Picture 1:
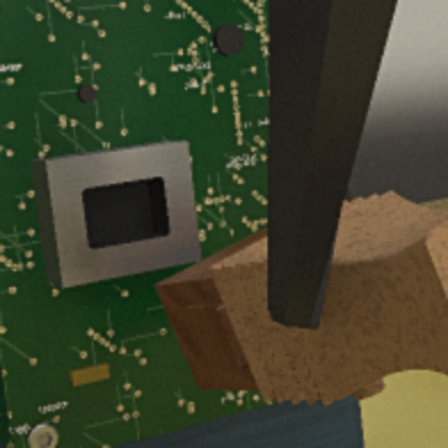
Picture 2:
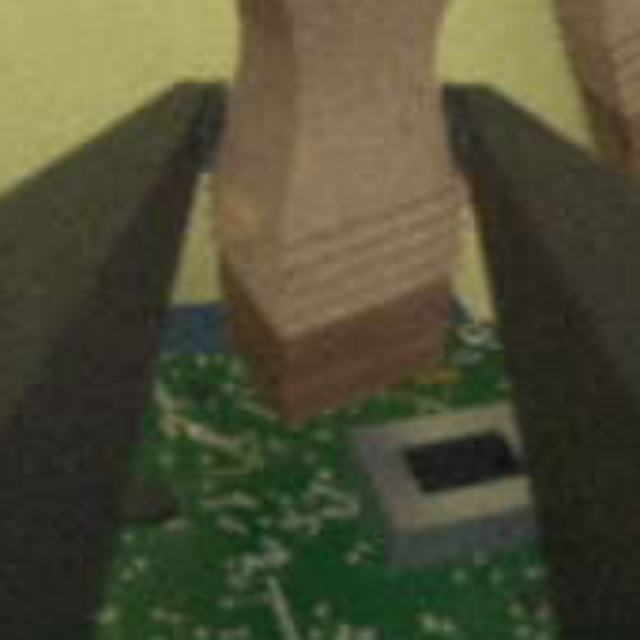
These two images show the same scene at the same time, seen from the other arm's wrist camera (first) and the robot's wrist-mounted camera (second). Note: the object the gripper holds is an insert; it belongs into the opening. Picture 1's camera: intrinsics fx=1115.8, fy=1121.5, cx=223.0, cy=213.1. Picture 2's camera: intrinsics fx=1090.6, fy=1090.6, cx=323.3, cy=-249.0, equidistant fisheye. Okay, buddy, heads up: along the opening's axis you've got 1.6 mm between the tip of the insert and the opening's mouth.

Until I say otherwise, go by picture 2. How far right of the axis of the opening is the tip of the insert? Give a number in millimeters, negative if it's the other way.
-21
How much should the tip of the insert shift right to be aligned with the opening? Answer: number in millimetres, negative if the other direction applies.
21
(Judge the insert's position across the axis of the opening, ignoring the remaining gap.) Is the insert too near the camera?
No
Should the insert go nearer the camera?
Yes
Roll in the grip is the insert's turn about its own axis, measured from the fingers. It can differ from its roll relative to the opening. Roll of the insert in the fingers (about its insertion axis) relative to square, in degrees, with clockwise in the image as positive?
-29.5°
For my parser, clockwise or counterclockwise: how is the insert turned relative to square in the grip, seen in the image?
counterclockwise
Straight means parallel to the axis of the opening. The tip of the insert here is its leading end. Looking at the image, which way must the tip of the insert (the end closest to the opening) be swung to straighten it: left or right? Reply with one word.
left
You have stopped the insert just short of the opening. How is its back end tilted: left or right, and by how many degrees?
Left, 1.6°
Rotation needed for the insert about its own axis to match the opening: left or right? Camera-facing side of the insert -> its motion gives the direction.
Left
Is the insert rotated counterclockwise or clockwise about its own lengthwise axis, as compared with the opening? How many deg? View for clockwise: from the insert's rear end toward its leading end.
13.5° counterclockwise
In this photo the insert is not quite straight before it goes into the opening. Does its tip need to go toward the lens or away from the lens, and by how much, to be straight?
Toward the lens, 10.6°
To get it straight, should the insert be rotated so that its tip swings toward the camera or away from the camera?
Toward the camera
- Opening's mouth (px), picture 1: (126, 212)
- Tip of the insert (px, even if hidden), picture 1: (210, 308)
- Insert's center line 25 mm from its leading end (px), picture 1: (285, 301)
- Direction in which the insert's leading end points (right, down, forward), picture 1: [-0.52, 0.12, 0.85]
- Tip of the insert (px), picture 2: (331, 385)
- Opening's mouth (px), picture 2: (463, 461)
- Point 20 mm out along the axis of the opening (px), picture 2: (480, 357)
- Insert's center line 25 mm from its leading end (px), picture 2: (333, 273)
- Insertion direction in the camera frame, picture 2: [-0.06, 0.99, 0.10]
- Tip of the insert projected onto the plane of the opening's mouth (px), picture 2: (330, 393)
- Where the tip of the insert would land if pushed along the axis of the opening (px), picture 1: (207, 306)
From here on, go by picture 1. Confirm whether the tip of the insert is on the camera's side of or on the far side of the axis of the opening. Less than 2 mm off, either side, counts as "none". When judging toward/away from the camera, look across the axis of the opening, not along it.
Far side
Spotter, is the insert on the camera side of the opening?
No
